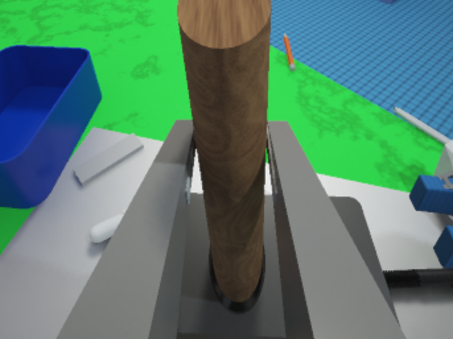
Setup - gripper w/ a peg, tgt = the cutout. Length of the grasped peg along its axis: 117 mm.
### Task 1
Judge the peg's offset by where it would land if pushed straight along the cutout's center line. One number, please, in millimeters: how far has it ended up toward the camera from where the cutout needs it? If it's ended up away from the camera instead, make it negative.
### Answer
-1.4 mm

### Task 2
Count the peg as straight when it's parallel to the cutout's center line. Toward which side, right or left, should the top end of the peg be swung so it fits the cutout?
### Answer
right
